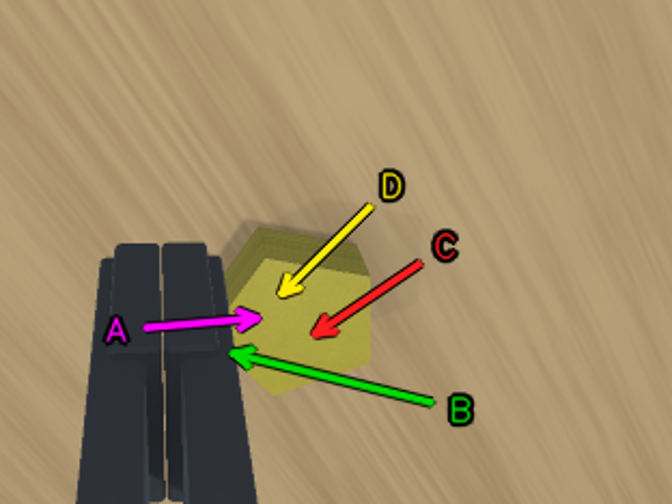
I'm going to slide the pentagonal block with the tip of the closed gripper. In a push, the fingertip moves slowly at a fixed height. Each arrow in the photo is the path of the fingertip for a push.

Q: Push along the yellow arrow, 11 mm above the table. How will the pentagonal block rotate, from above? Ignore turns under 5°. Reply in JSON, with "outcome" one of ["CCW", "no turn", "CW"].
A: {"outcome": "CCW"}
